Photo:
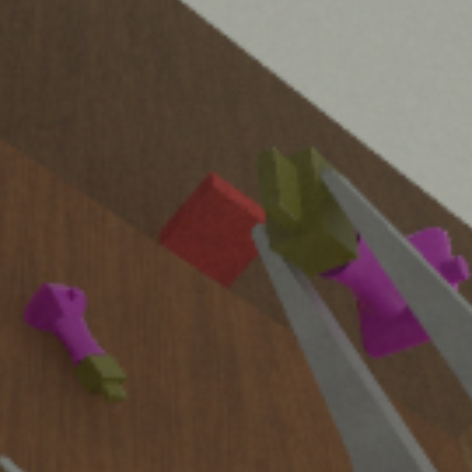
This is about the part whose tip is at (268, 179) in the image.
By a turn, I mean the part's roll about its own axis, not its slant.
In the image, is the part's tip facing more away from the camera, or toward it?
Toward
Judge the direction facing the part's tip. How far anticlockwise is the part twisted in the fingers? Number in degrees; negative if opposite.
-20
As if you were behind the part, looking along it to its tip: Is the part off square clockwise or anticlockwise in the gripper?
Anticlockwise
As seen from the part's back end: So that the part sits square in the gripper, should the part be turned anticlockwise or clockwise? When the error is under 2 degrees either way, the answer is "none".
Clockwise
